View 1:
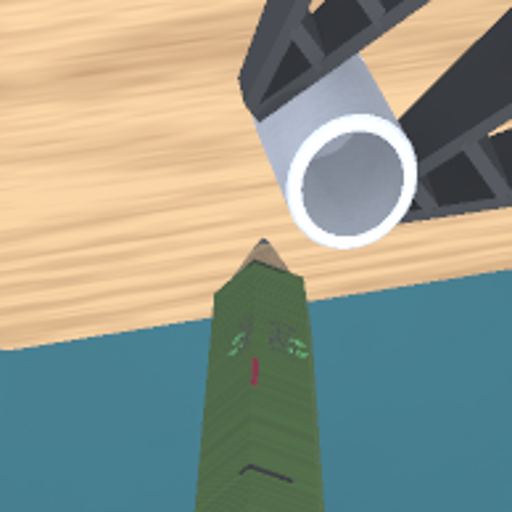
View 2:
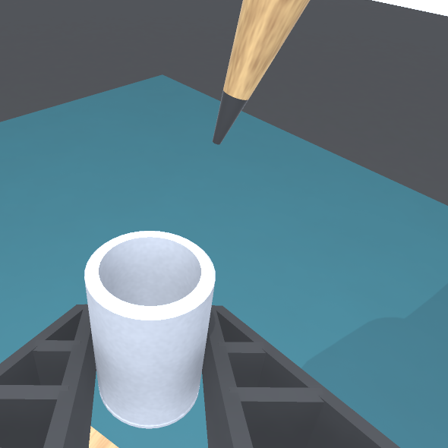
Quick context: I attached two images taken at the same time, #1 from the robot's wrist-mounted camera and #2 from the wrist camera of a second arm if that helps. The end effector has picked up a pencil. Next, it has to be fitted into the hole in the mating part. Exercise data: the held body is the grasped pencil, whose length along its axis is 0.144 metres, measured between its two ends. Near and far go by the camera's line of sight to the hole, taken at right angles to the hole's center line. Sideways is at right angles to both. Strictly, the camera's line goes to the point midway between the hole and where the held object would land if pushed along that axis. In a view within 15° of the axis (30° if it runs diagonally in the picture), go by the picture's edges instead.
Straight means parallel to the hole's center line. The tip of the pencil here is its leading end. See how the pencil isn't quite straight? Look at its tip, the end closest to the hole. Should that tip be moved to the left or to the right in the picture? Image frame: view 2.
Right

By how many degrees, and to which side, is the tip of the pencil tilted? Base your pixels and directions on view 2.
15° to the left

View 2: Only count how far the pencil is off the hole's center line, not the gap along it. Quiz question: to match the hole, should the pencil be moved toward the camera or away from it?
Toward it

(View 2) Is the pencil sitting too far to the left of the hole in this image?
No

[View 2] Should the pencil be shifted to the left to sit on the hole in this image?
Yes

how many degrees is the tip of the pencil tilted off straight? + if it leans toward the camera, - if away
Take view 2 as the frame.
+2°

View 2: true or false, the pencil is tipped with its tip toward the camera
true

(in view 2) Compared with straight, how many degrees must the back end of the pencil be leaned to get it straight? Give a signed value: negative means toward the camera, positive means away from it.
-2°
